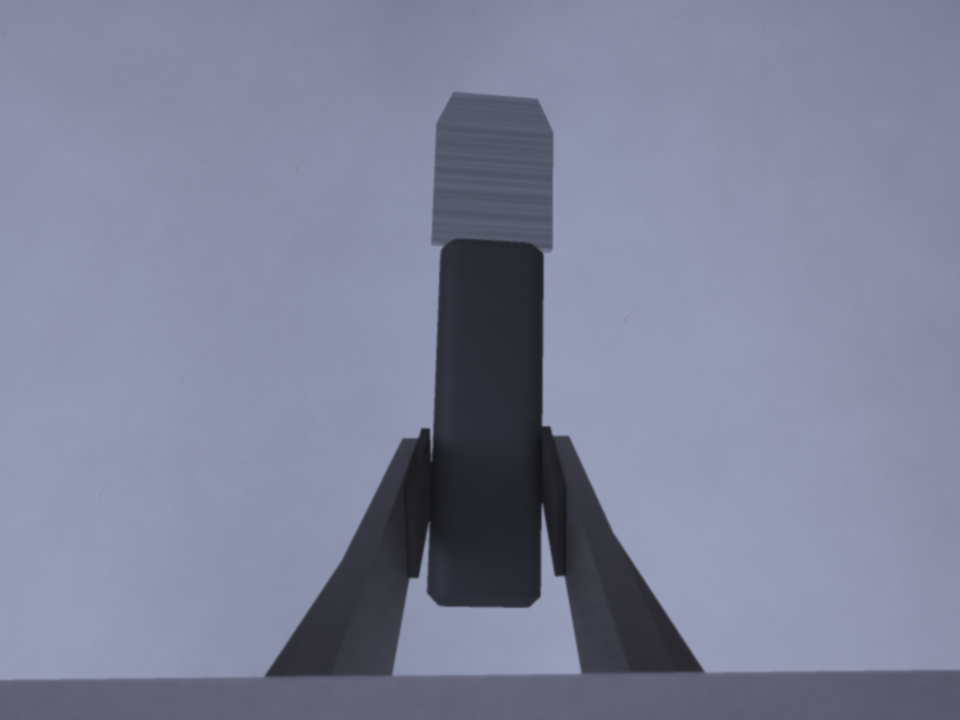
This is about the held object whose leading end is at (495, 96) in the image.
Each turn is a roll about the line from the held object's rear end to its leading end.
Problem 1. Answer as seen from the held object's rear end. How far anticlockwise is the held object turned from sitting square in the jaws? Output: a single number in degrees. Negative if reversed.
-7
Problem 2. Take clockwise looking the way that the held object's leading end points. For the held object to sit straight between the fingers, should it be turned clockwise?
no
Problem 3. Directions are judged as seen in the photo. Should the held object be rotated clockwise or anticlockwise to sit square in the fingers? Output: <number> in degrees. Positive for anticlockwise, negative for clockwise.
7
